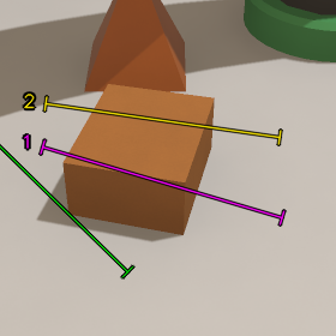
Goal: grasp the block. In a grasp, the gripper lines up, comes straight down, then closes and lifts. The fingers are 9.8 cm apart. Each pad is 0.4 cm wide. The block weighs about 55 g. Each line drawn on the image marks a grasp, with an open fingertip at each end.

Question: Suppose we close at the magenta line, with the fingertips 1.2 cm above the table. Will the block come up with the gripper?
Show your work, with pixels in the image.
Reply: Open fingertips: [42, 147] and [282, 217]
Way in: clear.
The fingers overlap it by 1.3 cm from their tips.
Width at the pads: 4.6 cm
Once gripped, the pads press on it about 15° from head-on.
Weight: about 55 g
Center of mass: [143, 154], 1.2 cm horizontally from the middle of where it's gripped
The pads can hold that.
Answer: Yes
